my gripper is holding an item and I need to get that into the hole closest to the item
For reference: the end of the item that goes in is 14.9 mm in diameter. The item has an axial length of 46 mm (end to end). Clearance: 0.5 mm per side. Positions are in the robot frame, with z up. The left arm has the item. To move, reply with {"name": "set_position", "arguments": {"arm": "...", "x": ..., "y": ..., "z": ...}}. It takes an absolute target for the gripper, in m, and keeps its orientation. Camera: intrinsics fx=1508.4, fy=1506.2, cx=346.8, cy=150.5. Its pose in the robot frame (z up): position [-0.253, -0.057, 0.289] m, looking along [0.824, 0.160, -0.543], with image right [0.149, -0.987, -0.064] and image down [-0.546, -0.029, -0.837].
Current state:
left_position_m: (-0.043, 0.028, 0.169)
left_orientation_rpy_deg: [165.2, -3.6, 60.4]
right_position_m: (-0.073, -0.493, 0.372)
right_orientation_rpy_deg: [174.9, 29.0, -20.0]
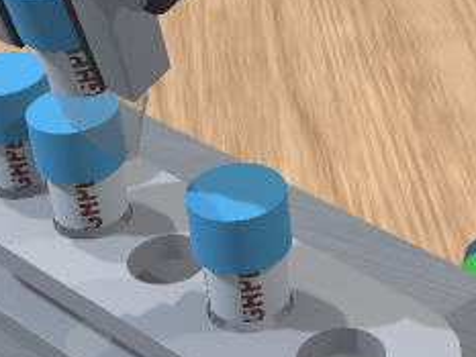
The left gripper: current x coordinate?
-0.043 m

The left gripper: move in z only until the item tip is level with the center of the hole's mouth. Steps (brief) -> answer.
Now at (-0.043, 0.028, 0.169)
Move by (0.000, 0.000, -0.027)
x: -0.043 + 0.000 = -0.043
y: 0.028 + 0.000 = 0.028
z: 0.169 - 0.027 = 0.142
Answer: {"name": "set_position", "arguments": {"arm": "left", "x": -0.043, "y": 0.028, "z": 0.142}}
